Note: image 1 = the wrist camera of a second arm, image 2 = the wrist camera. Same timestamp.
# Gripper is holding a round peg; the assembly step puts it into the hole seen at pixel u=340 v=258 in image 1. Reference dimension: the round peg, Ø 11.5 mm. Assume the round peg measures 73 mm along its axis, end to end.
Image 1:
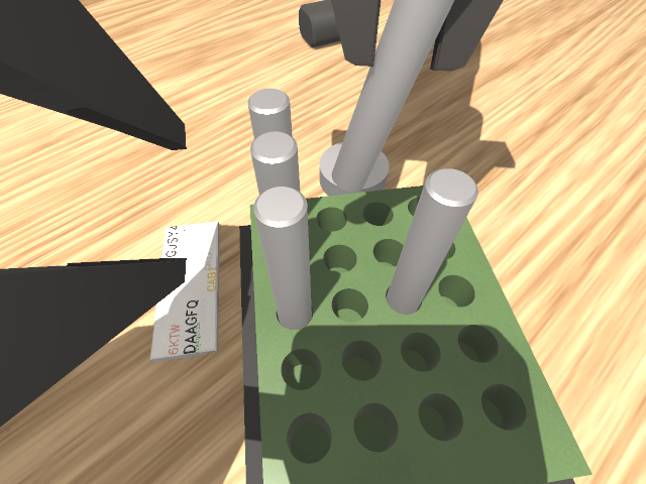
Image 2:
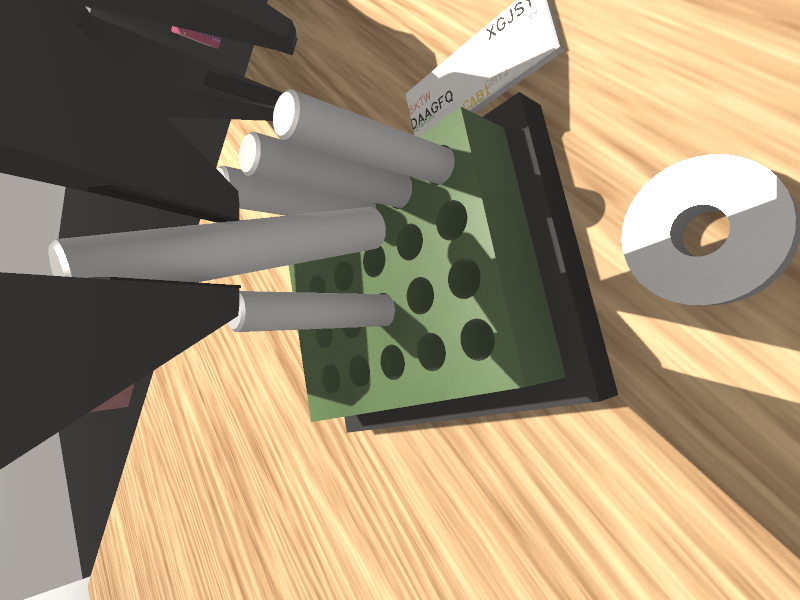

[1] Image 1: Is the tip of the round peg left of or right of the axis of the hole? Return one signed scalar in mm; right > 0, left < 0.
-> +0.2

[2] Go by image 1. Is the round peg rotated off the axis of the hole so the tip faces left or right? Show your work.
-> Tip at (347, 179)
50 mm back along its center line: (414, 23)
If it were straight, that would be at (362, 14)
The difference has a component of 52.2 px right
At about 4.65 px/mm, that's 52.2 / 4.65 = 11.2 mm
Its tail end leans asin(11.2 / 50) = 13° that way, so its tip points left
Answer: left

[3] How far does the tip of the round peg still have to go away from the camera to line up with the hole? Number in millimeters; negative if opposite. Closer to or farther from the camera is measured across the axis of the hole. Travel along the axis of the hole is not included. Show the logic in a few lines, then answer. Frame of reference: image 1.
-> Image 1: tip at (347, 179), hole at (340, 258)
Image 2: tip at (373, 227), hole at (409, 242)
Let g be the gap along the axis, d the offset away from image 1's camera, and s the offset to the right in image 1
s ≈ 0.2 mm
In image 1 it looks 26.2 mm out along the axis: 0.54 g + 0.84 d = 26.2
In image 2 it looks 10.4 mm out along the axis: 0.71 g - 0.69 d - 0.14 s = 10.4
Solving: g = 27.7 mm, d = 13.4 mm
Answer: -13.4
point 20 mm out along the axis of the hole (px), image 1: (342, 225)
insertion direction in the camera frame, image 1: [0.01, 0.57, 0.82]
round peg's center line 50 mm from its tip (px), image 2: (192, 254)
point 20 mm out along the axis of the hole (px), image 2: (364, 235)
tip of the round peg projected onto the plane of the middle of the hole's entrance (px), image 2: (439, 238)
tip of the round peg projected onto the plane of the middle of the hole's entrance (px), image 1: (343, 230)

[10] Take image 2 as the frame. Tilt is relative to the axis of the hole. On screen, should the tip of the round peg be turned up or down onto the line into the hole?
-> down
